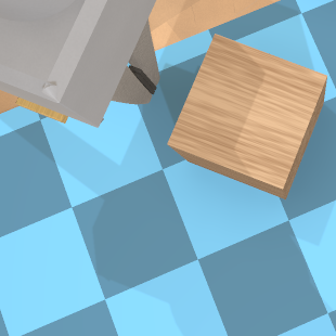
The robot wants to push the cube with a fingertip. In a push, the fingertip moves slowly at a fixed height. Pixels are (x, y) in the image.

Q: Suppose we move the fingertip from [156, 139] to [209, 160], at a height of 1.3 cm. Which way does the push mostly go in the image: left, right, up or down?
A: right

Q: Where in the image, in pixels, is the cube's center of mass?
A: [252, 122]

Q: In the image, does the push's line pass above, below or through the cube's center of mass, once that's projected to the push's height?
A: Below it

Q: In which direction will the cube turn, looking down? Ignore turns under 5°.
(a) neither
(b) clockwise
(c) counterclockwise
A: c
